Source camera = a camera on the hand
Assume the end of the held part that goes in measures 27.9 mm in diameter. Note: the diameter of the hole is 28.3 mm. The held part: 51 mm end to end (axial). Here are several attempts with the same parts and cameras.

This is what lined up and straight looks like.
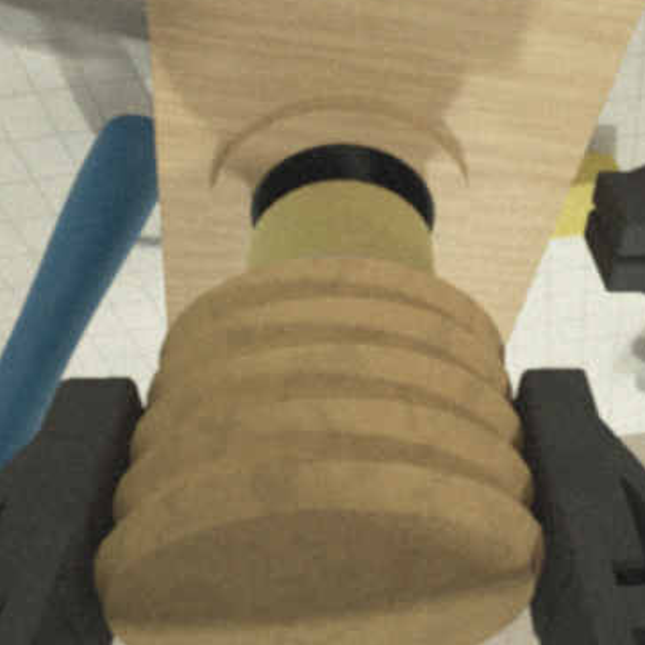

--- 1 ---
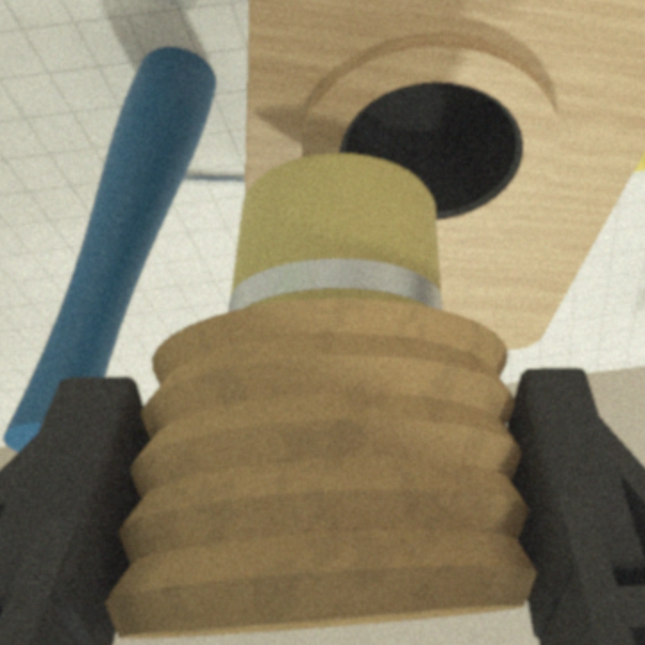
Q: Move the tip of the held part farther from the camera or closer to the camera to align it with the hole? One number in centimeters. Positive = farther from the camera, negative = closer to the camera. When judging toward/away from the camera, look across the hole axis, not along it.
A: +0.16
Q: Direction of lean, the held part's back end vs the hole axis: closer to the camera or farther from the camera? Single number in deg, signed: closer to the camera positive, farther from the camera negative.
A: -12
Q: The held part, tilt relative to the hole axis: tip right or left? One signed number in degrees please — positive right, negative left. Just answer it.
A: 0
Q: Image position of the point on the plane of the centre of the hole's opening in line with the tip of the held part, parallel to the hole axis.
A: (342, 153)

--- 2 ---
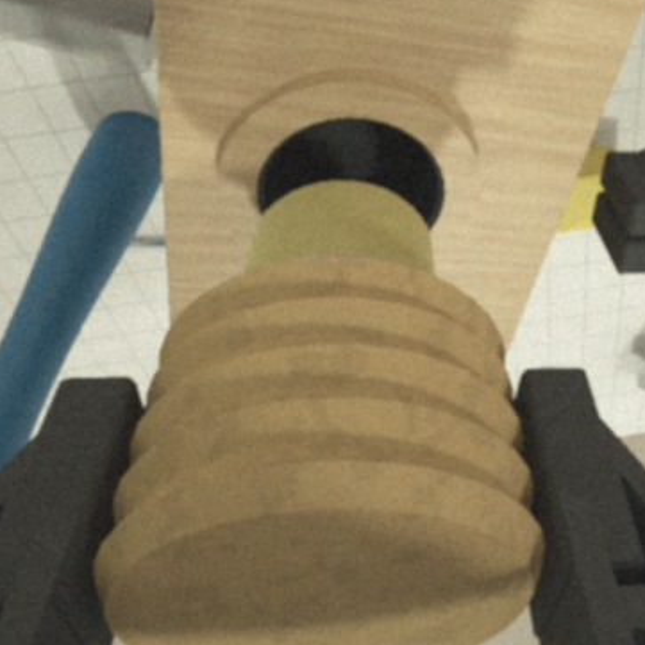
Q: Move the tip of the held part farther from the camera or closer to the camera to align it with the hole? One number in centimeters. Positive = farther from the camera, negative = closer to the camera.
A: -0.45
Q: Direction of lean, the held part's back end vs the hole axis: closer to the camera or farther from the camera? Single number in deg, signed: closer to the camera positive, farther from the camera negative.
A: -1
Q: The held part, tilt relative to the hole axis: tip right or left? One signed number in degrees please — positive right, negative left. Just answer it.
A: +1
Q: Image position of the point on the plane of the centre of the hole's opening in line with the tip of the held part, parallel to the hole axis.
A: (343, 218)
